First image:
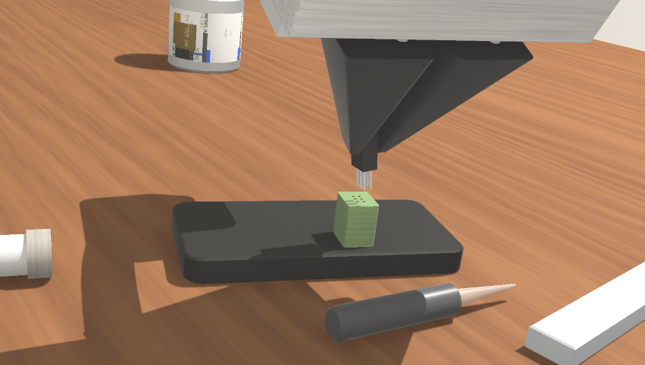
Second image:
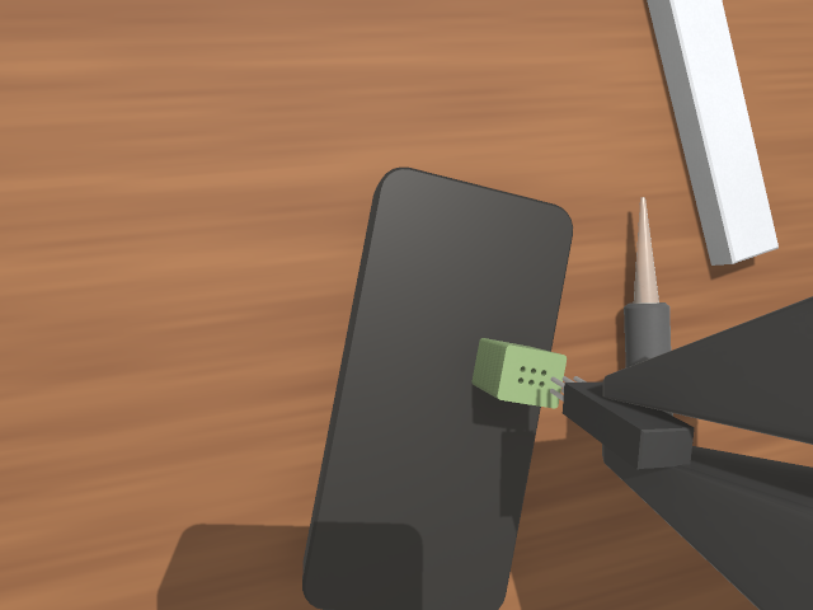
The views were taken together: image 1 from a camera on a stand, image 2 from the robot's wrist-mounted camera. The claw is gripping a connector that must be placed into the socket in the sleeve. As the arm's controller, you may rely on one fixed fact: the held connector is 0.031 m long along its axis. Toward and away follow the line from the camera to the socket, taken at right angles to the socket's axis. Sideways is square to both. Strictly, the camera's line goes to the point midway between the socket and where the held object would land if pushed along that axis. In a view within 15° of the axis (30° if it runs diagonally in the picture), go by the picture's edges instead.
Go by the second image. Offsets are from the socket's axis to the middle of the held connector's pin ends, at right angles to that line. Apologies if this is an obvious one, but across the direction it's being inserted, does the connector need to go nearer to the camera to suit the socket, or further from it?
nearer

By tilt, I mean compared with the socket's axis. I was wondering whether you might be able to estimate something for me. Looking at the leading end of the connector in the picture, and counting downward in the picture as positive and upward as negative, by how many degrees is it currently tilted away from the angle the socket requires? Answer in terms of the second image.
-6.9°

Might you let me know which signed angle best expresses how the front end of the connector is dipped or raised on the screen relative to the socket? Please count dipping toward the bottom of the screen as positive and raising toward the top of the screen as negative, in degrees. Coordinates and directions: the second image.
-6.9°

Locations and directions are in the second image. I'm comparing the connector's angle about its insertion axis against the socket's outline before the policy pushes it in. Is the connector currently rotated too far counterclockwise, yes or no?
Yes.

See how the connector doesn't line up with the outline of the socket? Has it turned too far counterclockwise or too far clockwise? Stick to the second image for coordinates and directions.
counterclockwise
